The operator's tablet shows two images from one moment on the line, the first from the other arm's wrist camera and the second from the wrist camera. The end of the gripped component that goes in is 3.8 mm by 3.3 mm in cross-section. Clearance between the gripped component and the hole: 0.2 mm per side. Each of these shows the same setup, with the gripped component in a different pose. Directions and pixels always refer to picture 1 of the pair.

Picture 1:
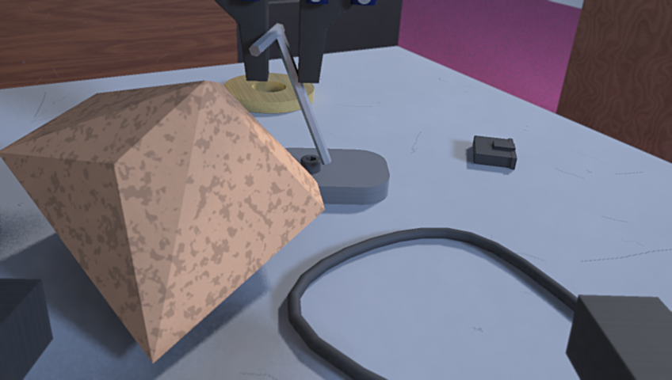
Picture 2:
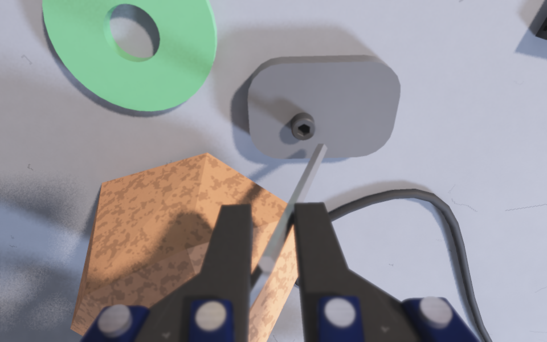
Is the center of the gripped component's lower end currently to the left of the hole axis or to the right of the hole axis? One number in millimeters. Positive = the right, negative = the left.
6.1
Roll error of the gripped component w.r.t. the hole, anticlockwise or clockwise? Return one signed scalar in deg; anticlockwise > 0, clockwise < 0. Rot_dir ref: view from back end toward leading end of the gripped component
-21.0
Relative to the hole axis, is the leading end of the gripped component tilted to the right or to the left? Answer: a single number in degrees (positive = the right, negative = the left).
21.0
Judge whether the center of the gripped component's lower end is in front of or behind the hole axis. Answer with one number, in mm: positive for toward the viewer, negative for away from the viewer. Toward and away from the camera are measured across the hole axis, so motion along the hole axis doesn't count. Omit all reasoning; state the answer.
5.7

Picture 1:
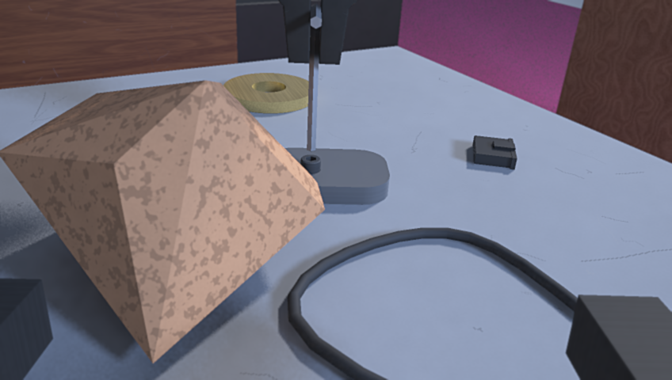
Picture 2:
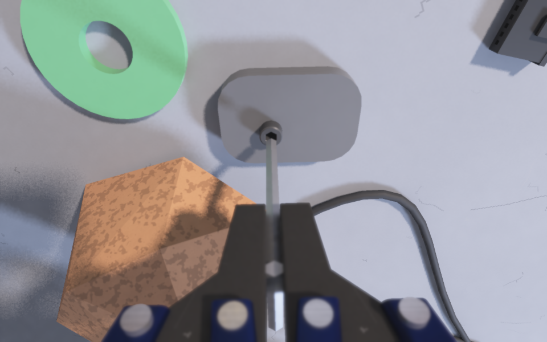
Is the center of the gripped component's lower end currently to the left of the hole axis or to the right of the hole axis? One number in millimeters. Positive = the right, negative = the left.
0.0
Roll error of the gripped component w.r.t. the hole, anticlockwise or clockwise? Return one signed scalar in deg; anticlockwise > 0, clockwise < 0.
0.0
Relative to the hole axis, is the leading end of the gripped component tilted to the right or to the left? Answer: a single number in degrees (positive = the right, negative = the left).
0.0
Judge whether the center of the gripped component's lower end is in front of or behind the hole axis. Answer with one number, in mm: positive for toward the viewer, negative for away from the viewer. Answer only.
0.0
